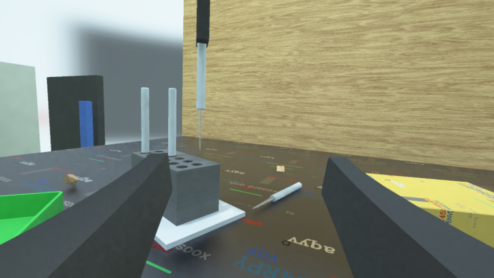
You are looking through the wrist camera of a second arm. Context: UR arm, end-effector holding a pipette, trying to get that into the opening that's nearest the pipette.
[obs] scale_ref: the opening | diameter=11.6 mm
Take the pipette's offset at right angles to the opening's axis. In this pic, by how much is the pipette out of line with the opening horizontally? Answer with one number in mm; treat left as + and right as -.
-2.8 mm
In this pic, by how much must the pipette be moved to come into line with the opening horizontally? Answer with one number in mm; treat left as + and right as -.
+2.8 mm
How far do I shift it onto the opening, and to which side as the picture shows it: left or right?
2.8 mm to the left
